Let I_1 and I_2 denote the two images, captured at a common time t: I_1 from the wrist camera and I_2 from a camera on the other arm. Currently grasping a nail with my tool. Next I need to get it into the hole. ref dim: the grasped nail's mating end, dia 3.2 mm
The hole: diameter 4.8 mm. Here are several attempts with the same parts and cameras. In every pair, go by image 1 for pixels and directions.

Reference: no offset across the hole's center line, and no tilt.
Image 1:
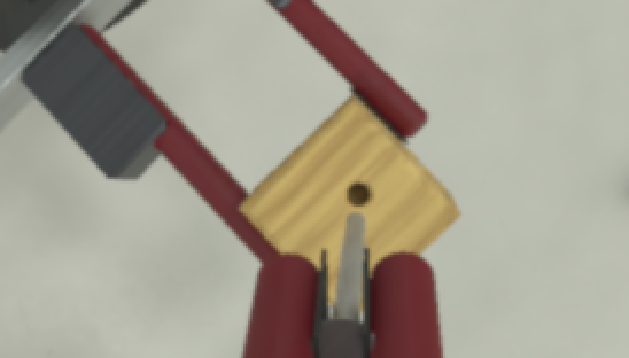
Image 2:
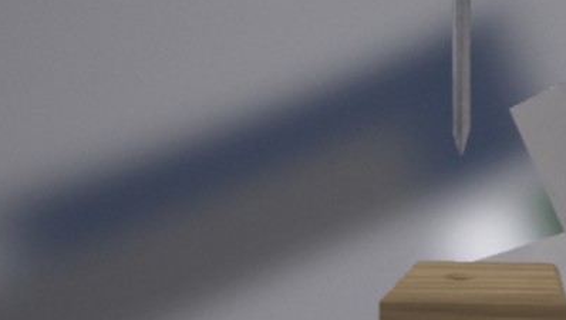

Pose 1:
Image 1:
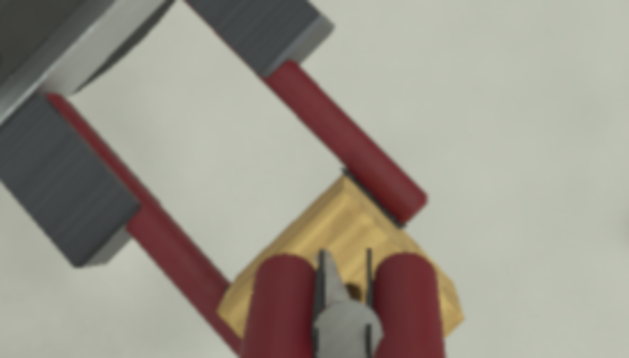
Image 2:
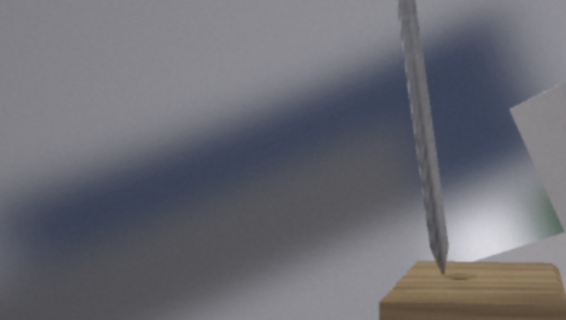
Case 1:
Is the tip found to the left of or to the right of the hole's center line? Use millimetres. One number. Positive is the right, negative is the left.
-4.6

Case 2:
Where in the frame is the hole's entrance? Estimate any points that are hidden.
(349, 297)

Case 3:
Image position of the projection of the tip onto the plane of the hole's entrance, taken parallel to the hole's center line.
(323, 252)

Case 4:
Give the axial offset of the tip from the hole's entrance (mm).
2.0
